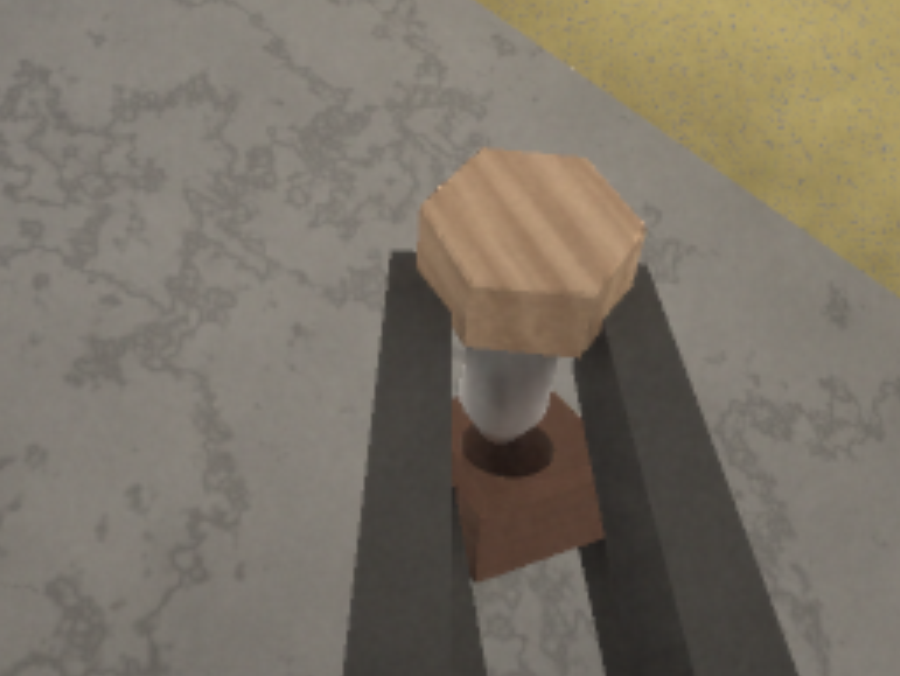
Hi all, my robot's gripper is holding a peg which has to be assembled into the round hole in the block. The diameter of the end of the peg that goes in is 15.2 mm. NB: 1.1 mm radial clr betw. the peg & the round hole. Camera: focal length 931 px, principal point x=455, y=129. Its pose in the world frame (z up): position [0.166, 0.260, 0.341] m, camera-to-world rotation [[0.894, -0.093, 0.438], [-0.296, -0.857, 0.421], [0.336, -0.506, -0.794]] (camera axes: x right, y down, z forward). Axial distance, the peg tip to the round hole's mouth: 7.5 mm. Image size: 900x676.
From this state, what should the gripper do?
Swing the peg's back end 3° to the left and 20° away from the viewer, pivoting on its leading end. Move the peg 2 mm to the right and 5 mm away from the viewer. Then guide it straight in.

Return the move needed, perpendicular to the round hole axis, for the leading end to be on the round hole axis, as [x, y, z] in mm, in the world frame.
[3.9, 2.2, -1.9]

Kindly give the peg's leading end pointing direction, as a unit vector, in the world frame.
[0.15, -0.38, -0.91]

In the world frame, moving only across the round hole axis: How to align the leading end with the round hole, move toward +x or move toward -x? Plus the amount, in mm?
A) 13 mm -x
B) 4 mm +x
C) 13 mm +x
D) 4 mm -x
B
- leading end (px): x=499, y=425
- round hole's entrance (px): x=507, y=446
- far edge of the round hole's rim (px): x=509, y=417
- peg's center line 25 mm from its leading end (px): x=513, y=336
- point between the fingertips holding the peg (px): x=513, y=309
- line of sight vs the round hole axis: 53°
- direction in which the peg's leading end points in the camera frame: [-0.06, 0.78, 0.63]
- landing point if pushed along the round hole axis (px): x=496, y=460
